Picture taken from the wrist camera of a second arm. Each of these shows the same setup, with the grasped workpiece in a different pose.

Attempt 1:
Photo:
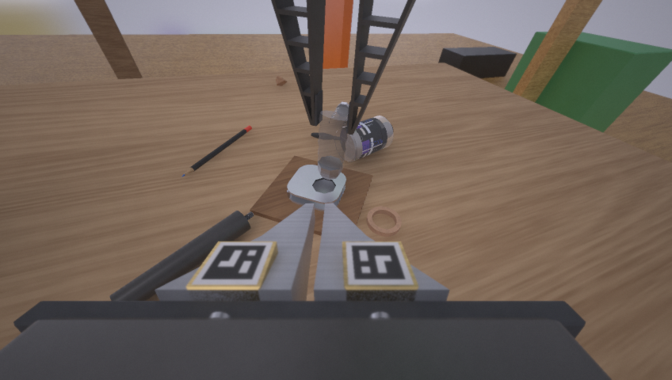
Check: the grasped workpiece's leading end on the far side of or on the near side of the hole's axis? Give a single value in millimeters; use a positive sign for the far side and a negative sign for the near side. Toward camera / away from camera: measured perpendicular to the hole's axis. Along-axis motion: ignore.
-1.7
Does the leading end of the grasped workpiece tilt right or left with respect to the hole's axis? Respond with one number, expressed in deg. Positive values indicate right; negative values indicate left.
-1.7
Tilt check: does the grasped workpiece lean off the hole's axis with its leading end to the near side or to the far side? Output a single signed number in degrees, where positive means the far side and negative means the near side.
0.7
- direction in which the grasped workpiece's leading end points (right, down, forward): [-0.09, 0.71, 0.69]
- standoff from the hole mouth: 18.9 mm

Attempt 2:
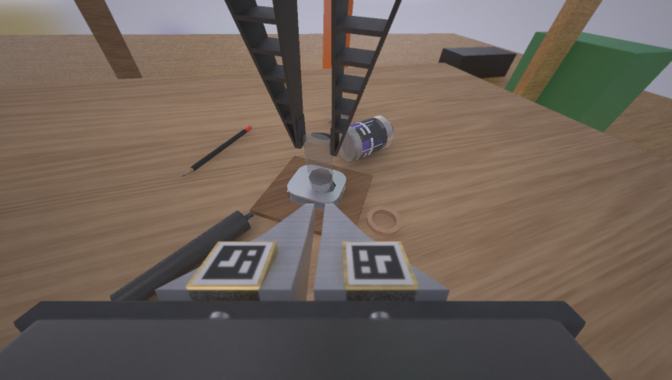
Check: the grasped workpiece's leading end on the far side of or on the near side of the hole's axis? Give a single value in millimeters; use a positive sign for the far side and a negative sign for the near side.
-1.7
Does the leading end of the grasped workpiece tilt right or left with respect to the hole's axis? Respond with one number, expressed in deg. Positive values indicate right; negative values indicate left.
3.9
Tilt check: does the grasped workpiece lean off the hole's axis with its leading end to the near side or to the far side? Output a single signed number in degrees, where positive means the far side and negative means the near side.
9.2
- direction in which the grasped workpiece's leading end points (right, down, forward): [0.01, 0.60, 0.80]
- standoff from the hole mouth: 1.8 mm

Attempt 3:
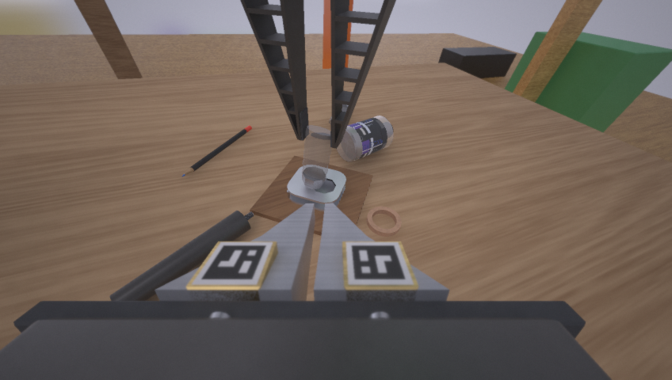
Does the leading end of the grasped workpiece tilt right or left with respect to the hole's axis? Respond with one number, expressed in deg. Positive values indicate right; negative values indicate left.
-6.5
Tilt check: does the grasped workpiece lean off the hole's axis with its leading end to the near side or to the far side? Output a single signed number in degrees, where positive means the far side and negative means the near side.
-0.6
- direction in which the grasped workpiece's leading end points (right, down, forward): [-0.17, 0.73, 0.67]
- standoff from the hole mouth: 2.2 mm

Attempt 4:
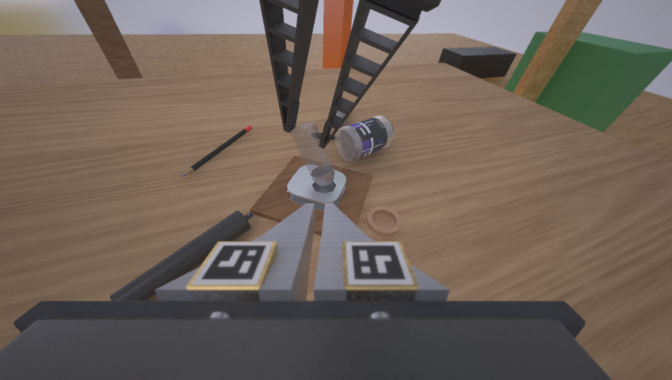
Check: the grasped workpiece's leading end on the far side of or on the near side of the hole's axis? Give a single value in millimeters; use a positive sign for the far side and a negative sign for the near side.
1.9
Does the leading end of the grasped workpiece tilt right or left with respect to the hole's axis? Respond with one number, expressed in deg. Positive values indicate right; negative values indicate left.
21.8
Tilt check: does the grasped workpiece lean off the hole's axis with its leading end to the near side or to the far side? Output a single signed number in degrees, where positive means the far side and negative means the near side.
-7.9
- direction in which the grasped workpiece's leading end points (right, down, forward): [0.32, 0.77, 0.56]
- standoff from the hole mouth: 5.0 mm

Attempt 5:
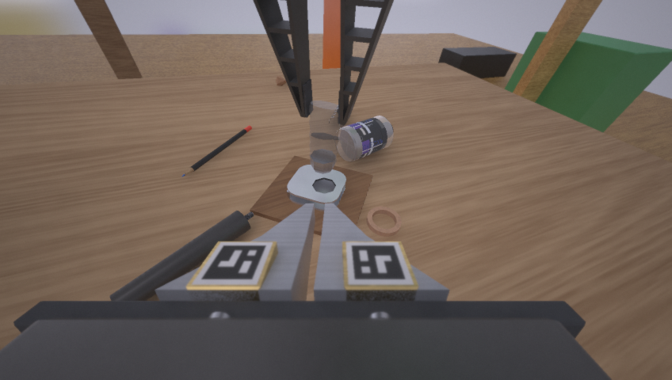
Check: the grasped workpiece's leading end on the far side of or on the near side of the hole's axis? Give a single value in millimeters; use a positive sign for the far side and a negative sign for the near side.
-4.5
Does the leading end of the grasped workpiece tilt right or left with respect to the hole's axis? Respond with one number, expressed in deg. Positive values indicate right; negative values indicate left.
-0.9
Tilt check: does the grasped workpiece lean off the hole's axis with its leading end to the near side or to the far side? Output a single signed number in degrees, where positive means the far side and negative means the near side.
0.6
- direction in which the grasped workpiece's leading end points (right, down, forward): [-0.08, 0.72, 0.69]
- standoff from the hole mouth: 29.0 mm

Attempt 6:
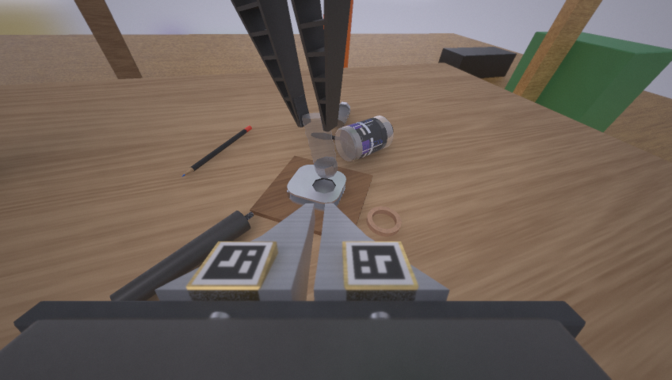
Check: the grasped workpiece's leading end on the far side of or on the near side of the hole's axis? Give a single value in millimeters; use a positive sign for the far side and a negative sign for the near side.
7.2
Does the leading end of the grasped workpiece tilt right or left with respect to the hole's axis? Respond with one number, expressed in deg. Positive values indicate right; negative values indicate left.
12.7
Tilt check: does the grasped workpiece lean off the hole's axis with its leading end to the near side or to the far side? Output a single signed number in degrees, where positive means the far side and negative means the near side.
-5.3
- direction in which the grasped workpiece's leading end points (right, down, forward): [0.16, 0.77, 0.61]
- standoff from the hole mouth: 12.0 mm

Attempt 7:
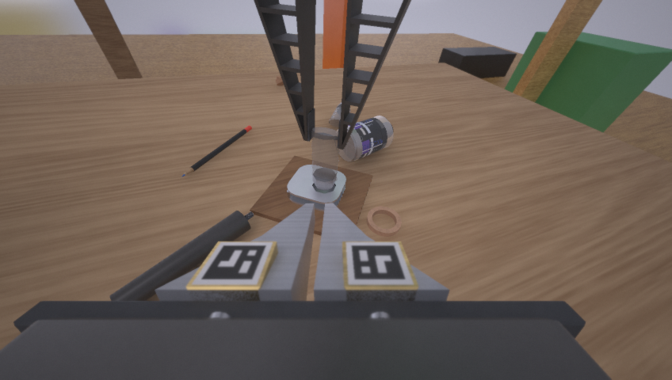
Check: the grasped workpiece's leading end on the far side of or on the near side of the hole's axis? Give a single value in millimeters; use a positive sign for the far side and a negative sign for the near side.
0.0
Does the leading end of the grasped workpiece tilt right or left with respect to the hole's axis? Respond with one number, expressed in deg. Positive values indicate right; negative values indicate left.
0.0
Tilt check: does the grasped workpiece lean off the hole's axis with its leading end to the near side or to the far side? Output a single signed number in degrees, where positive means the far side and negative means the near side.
0.0
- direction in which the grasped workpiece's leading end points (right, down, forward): [-0.06, 0.72, 0.69]
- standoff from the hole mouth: 1.5 mm

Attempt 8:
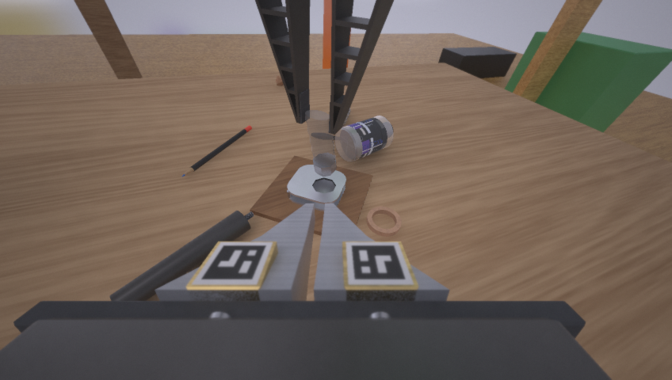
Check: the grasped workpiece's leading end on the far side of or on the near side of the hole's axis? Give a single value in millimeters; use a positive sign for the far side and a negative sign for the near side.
4.8
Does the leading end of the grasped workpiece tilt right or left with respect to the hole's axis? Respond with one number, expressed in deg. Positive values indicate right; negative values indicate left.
7.9
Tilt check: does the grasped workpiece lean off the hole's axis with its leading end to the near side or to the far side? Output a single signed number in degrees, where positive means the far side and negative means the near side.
4.0
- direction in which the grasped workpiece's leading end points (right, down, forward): [0.08, 0.67, 0.74]
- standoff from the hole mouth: 18.1 mm
